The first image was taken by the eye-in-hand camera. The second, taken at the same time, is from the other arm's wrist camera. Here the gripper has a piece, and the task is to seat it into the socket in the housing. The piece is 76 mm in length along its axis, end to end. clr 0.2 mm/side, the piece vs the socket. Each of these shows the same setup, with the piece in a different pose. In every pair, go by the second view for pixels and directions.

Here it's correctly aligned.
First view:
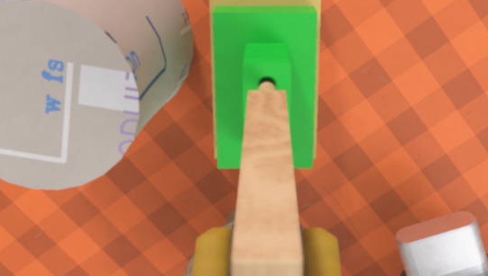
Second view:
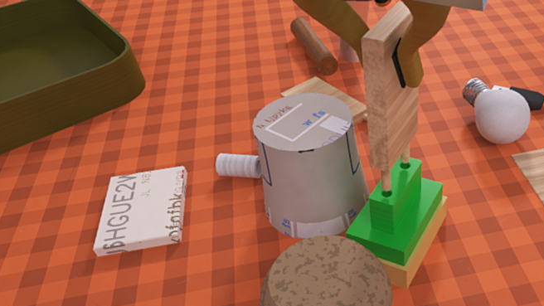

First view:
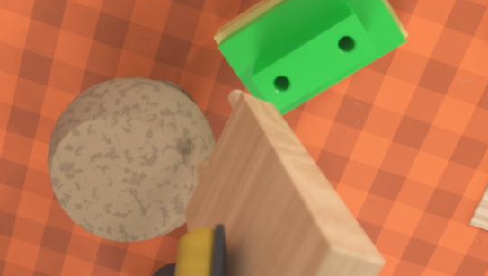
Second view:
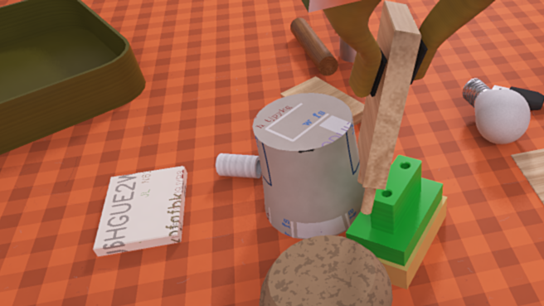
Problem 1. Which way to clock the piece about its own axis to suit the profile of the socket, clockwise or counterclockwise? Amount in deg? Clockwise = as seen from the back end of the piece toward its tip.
Clockwise, 31 degrees
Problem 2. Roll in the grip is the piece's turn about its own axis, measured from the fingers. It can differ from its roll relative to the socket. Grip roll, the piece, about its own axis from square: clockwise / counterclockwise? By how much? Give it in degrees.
Clockwise, 26 degrees
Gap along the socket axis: 14 mm

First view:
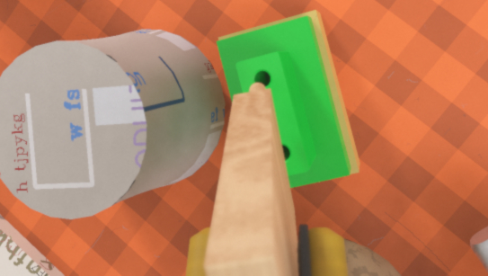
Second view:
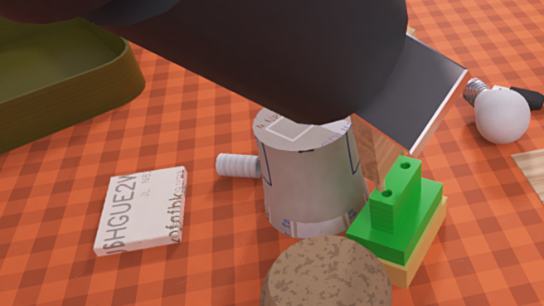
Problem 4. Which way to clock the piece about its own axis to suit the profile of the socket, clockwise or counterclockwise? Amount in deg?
Counterclockwise, 6 degrees
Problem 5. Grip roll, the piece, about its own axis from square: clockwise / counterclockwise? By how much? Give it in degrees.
Counterclockwise, 11 degrees
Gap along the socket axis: 6 mm

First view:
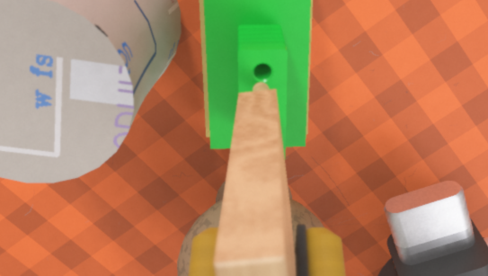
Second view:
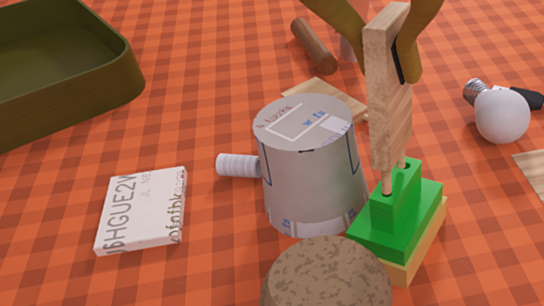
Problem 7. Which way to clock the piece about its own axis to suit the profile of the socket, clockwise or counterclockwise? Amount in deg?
Clockwise, 7 degrees
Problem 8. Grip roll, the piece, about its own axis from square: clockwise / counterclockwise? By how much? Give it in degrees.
Counterclockwise, 7 degrees
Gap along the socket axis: 3 mm
